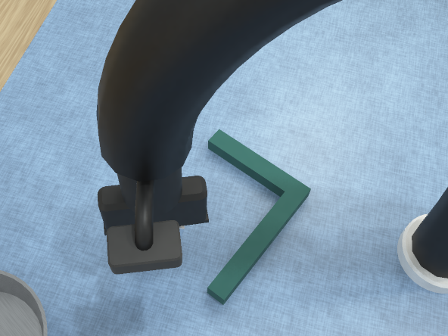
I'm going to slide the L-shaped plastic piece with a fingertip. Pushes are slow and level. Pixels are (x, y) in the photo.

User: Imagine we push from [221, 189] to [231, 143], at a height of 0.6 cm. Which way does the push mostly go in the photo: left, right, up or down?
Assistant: up

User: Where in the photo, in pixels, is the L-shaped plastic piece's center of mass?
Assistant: [256, 207]

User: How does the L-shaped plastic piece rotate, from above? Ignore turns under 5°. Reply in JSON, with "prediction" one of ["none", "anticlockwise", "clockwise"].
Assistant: {"prediction": "clockwise"}
